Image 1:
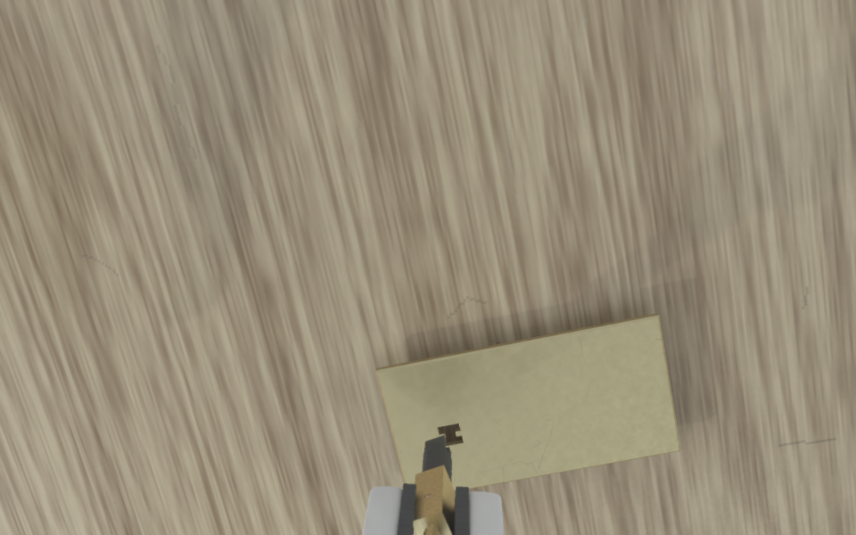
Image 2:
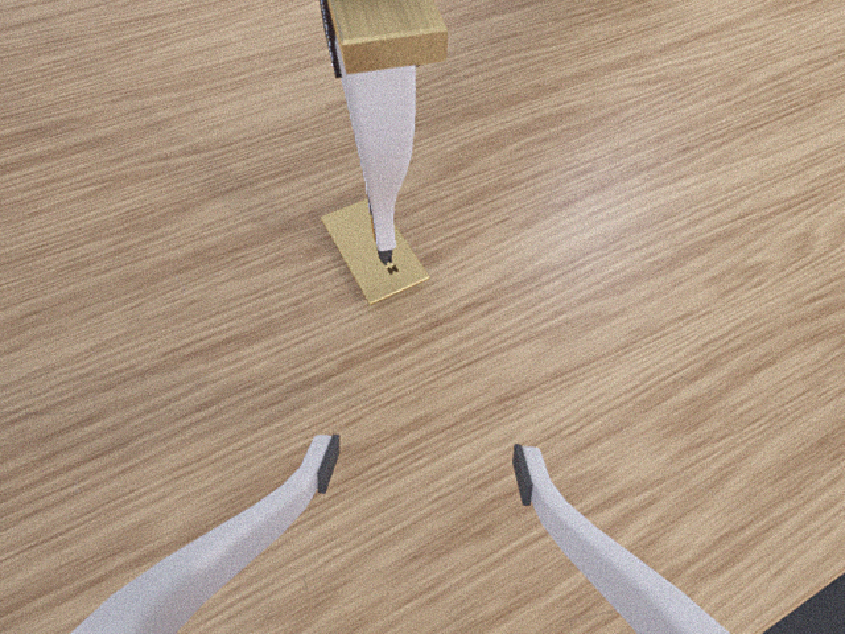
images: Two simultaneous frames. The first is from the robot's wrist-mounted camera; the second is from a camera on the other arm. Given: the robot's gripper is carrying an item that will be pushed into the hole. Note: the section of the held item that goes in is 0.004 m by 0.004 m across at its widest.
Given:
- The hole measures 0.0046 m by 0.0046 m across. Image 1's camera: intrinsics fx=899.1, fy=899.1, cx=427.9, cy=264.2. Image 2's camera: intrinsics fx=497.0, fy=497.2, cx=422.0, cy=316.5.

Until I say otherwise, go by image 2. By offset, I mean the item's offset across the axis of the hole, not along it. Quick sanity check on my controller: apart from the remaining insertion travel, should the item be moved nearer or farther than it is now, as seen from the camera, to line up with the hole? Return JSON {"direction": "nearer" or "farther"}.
{"direction": "farther"}

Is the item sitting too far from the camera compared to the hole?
No

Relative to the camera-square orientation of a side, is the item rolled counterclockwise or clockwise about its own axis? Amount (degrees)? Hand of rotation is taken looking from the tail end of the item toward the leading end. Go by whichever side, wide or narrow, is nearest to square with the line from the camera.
Can't tell exactly from this view: somewhere between 24 degrees counterclockwise and 68 degrees counterclockwise. I'd look again from closer, or from another side.

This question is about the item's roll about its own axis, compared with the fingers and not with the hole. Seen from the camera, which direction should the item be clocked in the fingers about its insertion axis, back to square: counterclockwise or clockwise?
clockwise

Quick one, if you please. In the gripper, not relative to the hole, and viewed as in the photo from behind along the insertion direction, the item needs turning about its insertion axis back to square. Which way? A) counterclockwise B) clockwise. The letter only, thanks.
B

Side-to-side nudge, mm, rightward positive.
3 mm

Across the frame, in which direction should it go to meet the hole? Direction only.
right
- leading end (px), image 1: [438, 446]
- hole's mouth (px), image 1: [450, 435]
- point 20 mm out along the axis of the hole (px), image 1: [449, 486]
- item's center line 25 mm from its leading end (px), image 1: [434, 517]
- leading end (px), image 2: [386, 261]
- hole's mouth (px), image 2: [392, 269]
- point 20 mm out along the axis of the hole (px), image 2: [390, 241]
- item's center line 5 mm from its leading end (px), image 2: [385, 254]
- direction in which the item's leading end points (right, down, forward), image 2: [0.00, 0.51, 0.86]
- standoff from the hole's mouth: 10 mm
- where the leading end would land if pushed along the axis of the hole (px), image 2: [387, 274]
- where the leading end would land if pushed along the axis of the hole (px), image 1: [439, 422]
